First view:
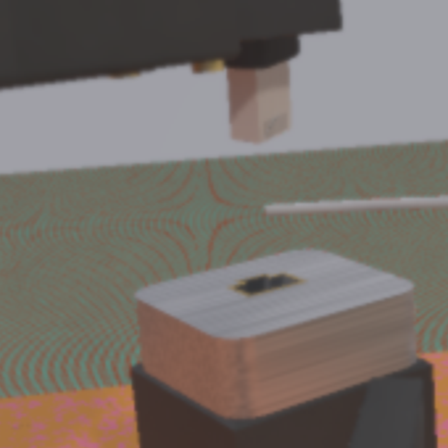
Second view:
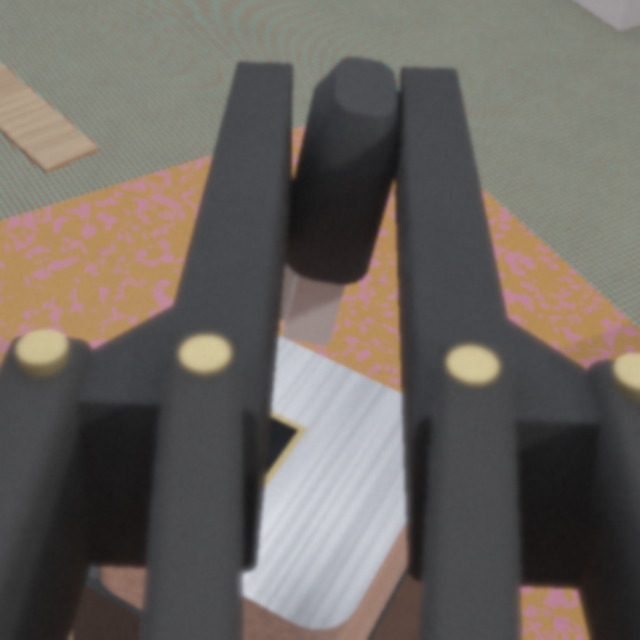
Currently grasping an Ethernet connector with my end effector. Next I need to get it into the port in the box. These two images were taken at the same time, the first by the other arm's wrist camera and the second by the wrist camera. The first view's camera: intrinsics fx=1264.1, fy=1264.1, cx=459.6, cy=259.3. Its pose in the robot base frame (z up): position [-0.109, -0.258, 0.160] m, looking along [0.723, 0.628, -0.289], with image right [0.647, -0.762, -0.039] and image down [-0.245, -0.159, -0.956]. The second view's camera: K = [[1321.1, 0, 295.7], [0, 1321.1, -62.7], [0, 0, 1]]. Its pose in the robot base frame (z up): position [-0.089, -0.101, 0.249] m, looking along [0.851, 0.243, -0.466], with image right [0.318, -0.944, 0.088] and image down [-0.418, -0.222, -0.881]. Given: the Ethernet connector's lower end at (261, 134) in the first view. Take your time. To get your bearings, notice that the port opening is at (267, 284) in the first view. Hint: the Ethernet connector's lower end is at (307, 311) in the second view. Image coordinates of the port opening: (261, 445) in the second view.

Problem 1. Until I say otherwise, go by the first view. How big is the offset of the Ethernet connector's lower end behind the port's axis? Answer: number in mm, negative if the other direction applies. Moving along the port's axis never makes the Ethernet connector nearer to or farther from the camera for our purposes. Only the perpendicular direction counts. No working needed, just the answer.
-5.9

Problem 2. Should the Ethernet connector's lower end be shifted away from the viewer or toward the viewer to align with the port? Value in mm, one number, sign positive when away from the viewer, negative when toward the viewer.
5.9
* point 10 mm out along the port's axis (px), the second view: (265, 400)
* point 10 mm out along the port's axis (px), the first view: (263, 238)
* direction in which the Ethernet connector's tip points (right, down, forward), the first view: [-0.01, 0.92, 0.39]

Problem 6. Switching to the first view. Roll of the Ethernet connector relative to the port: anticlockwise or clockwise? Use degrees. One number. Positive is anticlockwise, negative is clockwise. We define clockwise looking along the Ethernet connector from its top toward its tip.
26

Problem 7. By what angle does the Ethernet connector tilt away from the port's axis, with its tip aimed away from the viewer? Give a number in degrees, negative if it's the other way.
6

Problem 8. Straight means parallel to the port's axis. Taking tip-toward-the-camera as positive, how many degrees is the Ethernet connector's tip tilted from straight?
-6 degrees
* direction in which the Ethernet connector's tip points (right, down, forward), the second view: [-0.17, 0.83, 0.53]
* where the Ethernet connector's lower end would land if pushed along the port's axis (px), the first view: (275, 292)
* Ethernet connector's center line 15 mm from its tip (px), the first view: (257, 59)
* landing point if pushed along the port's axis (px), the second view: (288, 469)

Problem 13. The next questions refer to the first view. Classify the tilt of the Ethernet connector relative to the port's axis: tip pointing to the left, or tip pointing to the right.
left

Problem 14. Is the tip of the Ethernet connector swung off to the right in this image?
No.
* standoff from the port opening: 32.8 mm
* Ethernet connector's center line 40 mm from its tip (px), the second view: (362, 98)

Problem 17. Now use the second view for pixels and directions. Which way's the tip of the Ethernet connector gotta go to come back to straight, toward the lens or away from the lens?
Toward

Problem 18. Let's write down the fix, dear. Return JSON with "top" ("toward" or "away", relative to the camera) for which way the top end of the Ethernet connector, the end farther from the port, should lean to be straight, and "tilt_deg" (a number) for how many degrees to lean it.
{"top": "away", "tilt_deg": 4}
